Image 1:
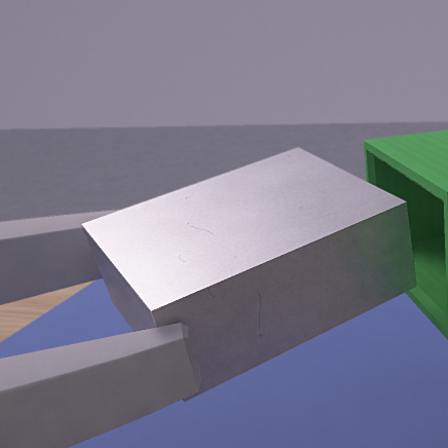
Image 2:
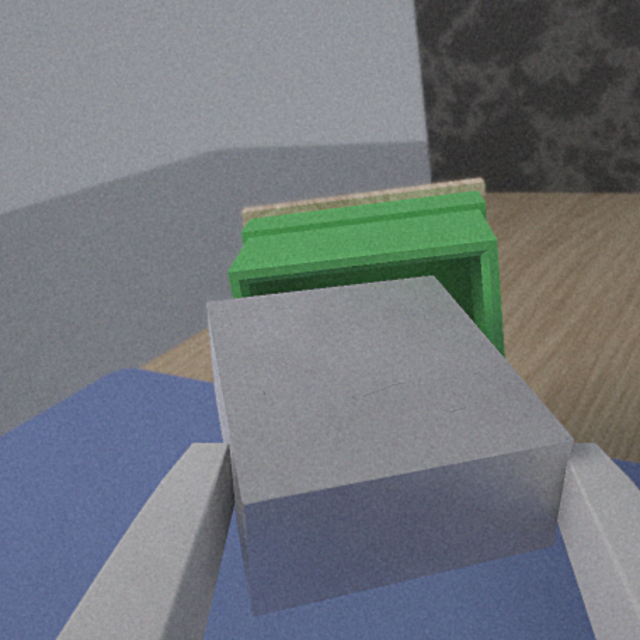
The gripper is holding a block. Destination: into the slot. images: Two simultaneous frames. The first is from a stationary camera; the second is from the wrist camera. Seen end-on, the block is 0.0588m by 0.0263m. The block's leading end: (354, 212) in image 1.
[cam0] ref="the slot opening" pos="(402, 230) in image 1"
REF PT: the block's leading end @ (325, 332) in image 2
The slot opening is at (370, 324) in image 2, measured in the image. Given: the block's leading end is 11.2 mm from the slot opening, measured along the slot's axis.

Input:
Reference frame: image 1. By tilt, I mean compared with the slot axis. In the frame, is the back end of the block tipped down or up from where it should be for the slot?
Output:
down
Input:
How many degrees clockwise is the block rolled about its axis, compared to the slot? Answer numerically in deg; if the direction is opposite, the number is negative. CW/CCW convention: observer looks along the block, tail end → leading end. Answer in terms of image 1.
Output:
7
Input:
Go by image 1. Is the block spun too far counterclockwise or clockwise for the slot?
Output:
Clockwise
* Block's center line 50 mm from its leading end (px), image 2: (382, 456)
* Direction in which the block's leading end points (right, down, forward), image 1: [0.81, -0.39, 0.44]
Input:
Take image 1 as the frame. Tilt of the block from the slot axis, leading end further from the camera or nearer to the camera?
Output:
Further
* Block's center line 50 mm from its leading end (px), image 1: (198, 277)
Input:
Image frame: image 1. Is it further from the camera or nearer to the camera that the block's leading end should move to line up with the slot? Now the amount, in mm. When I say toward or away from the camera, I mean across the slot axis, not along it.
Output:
Nearer, 10 mm
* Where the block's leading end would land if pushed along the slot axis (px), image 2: (327, 316)
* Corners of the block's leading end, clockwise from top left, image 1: (298, 147), (407, 201), (417, 286), (313, 220)
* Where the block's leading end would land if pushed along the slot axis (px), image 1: (389, 206)
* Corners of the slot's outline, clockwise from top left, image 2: (247, 286), (481, 257), (489, 362), (267, 387)
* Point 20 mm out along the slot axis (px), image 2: (370, 356)
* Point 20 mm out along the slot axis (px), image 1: (335, 240)
